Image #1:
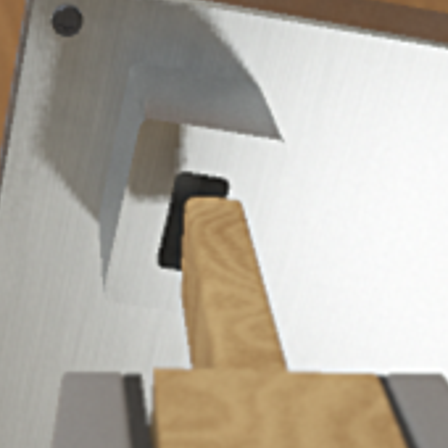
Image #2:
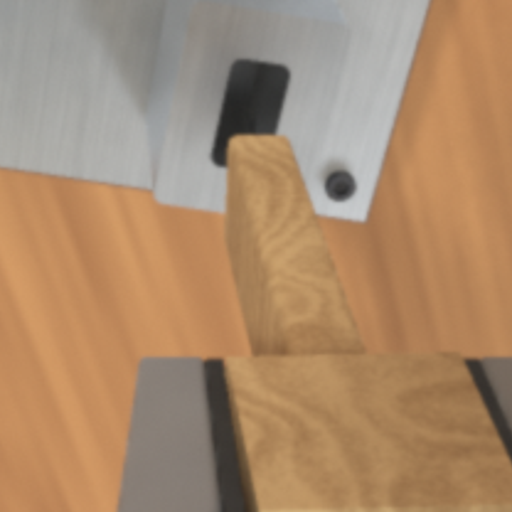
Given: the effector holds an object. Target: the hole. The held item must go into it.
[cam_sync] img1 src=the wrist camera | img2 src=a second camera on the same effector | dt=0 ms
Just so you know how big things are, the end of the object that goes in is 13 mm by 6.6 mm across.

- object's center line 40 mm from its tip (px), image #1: (245, 420)
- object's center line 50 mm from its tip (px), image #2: (337, 466)
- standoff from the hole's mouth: 15 mm
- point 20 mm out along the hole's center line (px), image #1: (208, 292)

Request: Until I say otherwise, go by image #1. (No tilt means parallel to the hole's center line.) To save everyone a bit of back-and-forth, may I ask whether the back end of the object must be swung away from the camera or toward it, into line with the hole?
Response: Away

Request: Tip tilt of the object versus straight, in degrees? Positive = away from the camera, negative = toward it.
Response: +2°
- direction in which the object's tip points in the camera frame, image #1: [0.04, -0.47, 0.88]
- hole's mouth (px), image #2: (249, 116)
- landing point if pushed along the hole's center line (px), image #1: (199, 203)
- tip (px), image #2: (256, 190)
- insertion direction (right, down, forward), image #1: [0.02, -0.50, 0.87]

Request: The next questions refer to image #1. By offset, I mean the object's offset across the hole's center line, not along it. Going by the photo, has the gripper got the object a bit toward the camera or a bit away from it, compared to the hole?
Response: A bit toward the camera, 2 mm.

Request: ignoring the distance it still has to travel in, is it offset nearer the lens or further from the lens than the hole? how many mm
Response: nearer the lens, 2 mm
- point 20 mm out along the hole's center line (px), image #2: (269, 188)
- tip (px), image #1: (211, 251)

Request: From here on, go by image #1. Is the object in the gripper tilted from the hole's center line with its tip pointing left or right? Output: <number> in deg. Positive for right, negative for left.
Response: 1
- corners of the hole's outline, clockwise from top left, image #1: (177, 169), (232, 178), (207, 276), (154, 267)
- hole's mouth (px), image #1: (192, 223)

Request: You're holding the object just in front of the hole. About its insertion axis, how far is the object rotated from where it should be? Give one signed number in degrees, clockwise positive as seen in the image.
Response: -10°
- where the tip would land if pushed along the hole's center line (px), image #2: (242, 138)
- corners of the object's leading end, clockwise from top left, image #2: (228, 135), (290, 134), (282, 243), (223, 244)

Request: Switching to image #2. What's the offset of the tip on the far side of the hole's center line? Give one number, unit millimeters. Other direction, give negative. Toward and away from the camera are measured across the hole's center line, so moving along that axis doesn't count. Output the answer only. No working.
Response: 2

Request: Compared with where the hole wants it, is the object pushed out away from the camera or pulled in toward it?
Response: Pushed out
